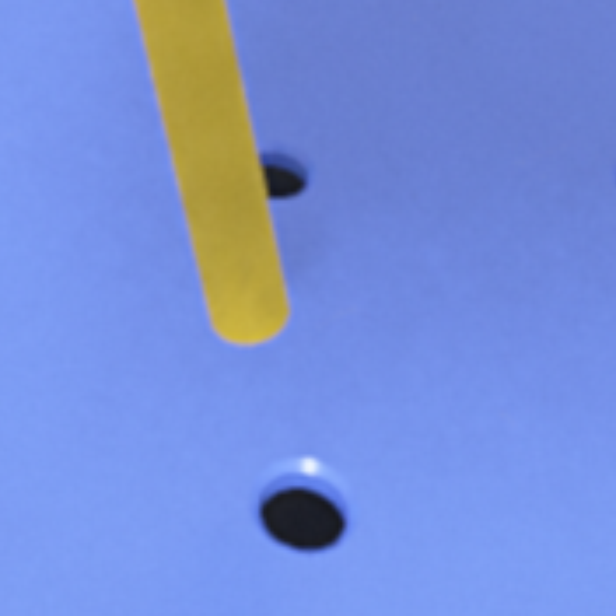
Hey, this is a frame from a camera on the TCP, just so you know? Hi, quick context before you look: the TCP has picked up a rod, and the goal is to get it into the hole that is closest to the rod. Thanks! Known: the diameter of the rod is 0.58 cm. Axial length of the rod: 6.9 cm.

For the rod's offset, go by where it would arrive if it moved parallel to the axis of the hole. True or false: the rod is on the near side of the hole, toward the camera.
False
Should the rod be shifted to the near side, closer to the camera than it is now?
Yes
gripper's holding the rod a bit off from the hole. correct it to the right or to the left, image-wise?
to the right
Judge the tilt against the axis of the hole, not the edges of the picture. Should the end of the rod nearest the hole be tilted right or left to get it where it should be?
left
